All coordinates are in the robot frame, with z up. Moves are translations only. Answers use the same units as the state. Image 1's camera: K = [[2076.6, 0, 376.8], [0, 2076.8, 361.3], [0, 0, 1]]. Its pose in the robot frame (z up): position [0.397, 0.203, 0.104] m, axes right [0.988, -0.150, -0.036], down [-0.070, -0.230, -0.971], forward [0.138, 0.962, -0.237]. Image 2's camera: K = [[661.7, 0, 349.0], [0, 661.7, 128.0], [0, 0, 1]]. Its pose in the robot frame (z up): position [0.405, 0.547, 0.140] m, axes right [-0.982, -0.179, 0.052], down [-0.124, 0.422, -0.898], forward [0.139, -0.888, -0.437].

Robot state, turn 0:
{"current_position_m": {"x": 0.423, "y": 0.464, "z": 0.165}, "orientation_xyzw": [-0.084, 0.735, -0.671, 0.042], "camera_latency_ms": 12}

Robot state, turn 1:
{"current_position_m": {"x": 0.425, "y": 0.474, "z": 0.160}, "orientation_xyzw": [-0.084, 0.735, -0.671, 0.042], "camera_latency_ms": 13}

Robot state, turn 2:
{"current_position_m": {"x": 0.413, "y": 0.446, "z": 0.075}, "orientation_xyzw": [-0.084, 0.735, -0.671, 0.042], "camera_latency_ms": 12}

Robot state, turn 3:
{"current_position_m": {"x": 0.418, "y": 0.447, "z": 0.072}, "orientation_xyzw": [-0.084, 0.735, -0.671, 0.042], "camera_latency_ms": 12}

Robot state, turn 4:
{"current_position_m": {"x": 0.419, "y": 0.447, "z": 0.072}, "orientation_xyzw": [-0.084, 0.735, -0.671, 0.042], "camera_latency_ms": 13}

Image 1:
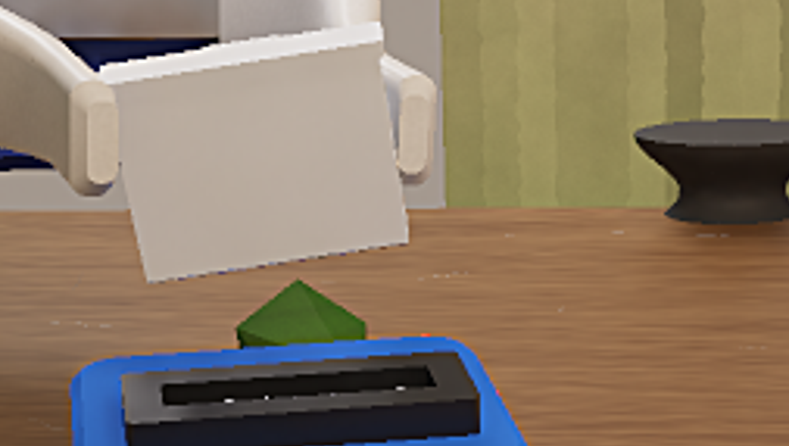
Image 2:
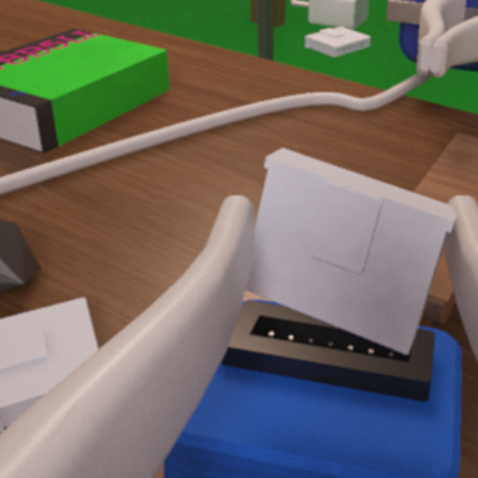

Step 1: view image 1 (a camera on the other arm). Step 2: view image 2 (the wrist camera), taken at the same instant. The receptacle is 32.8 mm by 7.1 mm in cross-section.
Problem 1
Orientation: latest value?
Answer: [-0.084, 0.735, -0.671, 0.042]
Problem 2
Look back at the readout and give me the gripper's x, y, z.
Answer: {"x": 0.419, "y": 0.447, "z": 0.072}
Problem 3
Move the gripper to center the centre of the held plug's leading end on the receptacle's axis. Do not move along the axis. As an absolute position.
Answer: {"x": 0.420, "y": 0.436, "z": 0.071}
